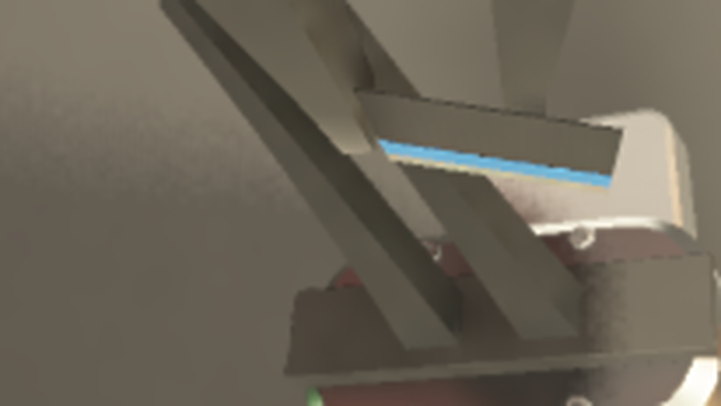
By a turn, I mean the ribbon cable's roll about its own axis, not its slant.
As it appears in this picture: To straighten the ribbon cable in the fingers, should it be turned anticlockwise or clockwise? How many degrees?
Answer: 11.1 deg anticlockwise

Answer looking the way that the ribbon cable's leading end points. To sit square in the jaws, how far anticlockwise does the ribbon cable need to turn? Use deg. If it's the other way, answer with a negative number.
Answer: 11.1

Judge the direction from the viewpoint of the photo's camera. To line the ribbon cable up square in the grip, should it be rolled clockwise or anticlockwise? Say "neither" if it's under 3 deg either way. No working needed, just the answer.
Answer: Anticlockwise

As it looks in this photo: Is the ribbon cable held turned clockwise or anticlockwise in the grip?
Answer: Clockwise
